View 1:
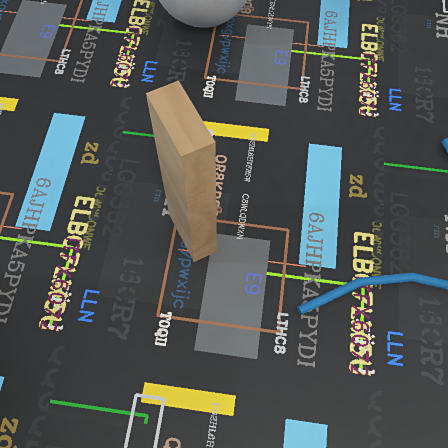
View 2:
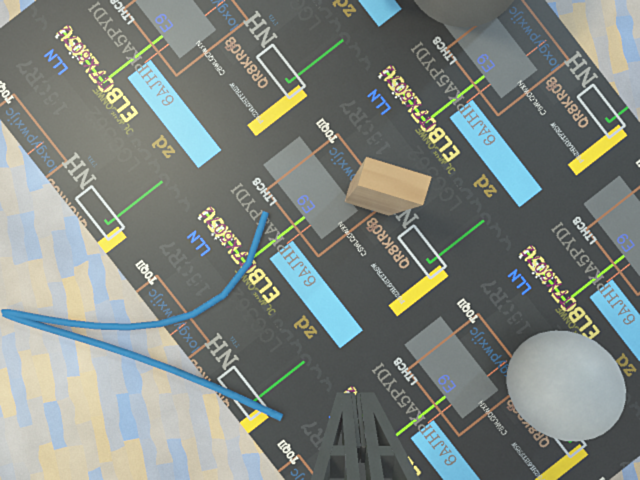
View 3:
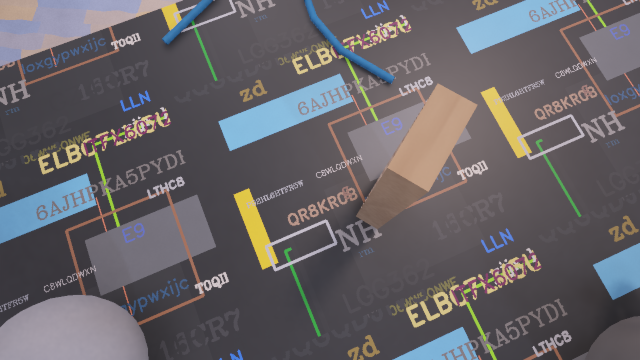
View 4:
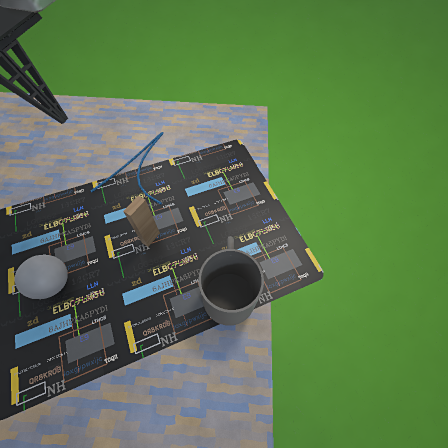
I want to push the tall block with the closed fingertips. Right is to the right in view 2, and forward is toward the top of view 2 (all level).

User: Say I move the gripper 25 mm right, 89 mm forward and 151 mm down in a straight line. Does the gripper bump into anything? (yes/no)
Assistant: yes
